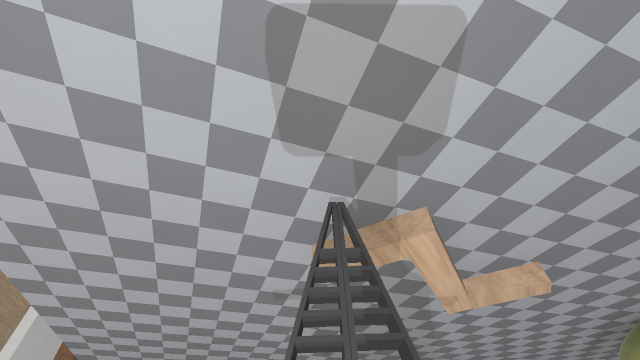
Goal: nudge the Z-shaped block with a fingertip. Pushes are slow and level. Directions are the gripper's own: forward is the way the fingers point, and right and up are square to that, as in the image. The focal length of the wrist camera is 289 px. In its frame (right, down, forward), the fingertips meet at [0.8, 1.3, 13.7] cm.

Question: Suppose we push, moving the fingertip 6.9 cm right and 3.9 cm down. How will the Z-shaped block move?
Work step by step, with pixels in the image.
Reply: The push goes from [335, 206] to [453, 246].
In the image, it goes mostly right.
The center of mass is at [439, 270].
The push's line passes above the center of mass.
Pushing right, above the center of mass, turns it clockwise.
Answer: It slides, and turns clockwise by about 15° (seen from above).

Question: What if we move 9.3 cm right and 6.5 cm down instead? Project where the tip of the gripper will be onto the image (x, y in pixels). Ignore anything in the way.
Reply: [477, 266]
